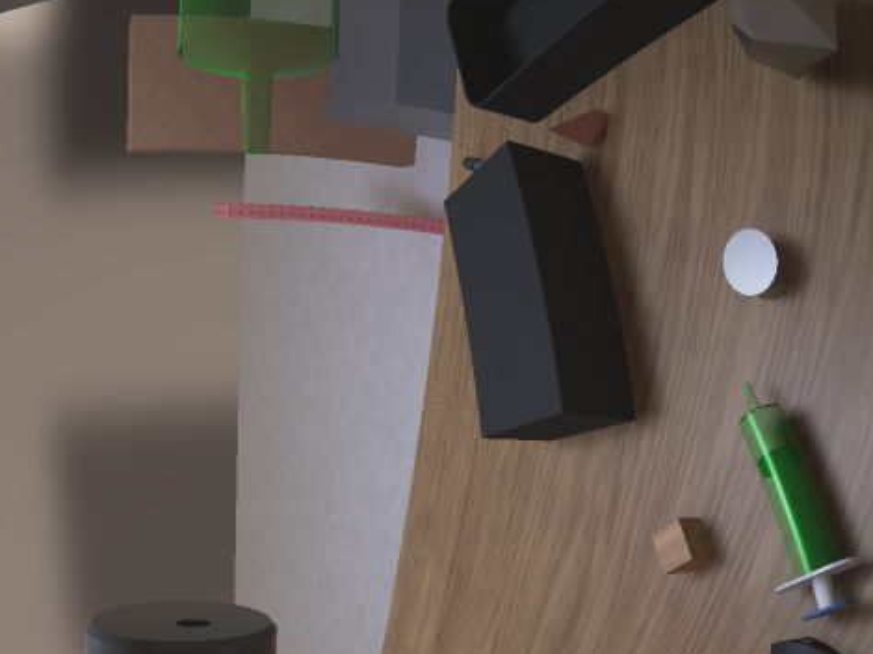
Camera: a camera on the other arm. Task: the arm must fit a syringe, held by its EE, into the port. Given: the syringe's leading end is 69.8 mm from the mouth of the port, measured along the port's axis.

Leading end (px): (255, 151)
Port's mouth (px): (193, 623)
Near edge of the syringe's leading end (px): (256, 148)
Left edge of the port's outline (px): (176, 622)
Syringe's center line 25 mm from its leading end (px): (259, 8)
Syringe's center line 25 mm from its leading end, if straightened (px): (260, 27)
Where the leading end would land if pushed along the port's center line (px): (241, 624)
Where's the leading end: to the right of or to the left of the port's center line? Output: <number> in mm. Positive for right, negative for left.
6.8
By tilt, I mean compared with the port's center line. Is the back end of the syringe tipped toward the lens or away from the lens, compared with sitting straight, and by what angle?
Toward the lens, 14°
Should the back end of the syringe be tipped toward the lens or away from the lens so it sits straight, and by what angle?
Away from the lens, 14°
